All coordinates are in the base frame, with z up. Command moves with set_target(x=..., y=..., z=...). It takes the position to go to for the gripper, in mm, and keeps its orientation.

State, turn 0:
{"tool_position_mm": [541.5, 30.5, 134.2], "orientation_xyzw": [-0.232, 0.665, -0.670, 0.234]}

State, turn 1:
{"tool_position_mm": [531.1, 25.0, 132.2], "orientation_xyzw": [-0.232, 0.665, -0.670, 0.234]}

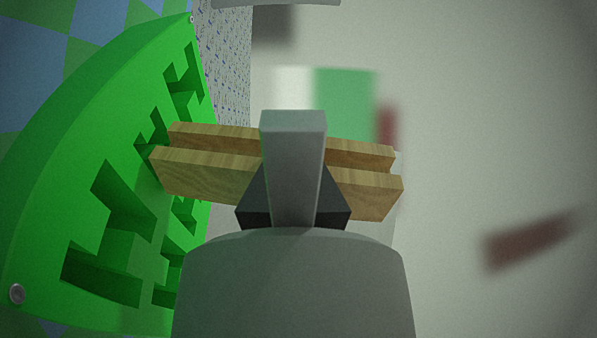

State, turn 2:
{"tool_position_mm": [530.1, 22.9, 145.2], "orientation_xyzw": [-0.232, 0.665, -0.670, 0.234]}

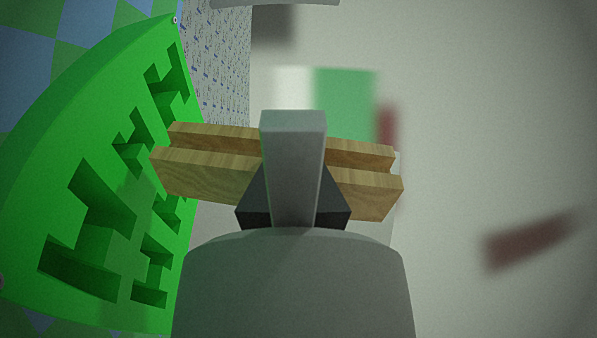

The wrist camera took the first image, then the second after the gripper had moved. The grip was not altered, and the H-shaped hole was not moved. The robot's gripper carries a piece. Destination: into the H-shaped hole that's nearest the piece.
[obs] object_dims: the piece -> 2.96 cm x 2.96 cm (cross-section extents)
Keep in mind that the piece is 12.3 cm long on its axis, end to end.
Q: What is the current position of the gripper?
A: [530.1, 22.9, 145.2]
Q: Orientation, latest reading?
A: [-0.232, 0.665, -0.670, 0.234]
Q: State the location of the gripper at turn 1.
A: [531.1, 25.0, 132.2]
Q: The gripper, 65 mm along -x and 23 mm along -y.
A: set_target(x=465.1, y=-0.1, z=145.2)
